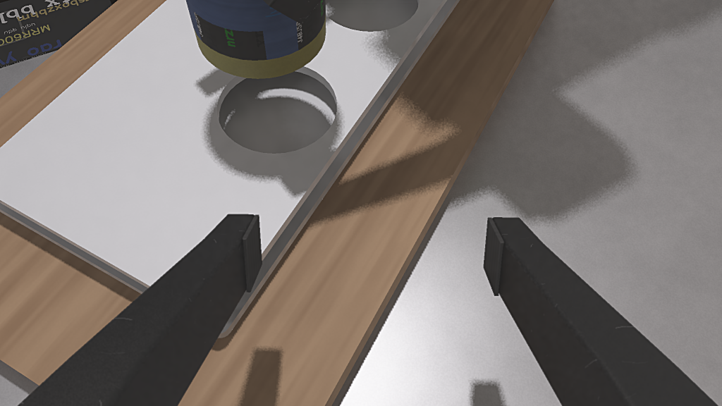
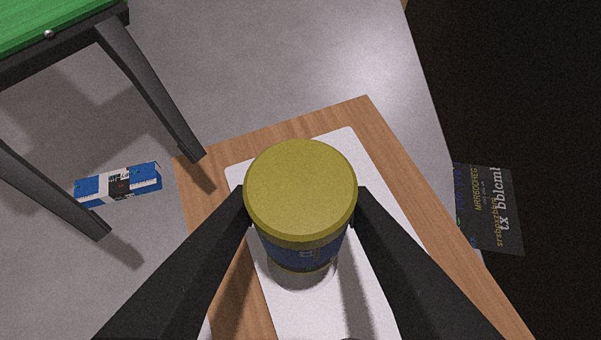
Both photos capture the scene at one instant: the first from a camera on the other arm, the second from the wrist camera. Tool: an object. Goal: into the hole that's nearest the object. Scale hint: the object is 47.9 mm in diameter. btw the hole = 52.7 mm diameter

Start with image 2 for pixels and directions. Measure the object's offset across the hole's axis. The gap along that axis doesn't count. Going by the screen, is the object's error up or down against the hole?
The error is up on the screen.
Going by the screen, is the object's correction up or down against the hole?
The correction is down on the screen.
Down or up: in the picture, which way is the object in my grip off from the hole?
up
